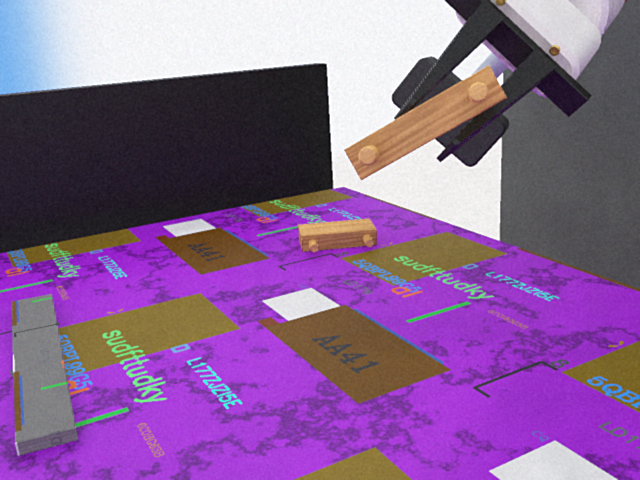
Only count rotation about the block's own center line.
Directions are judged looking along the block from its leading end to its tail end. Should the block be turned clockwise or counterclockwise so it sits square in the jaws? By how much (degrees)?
Counterclockwise, 17.3 deg
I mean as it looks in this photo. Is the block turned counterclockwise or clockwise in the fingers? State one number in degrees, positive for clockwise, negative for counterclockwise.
17.3
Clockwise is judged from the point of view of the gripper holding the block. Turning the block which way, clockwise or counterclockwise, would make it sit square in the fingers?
Clockwise
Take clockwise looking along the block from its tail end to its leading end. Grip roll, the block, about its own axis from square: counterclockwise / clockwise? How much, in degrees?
Counterclockwise, 17.3 deg
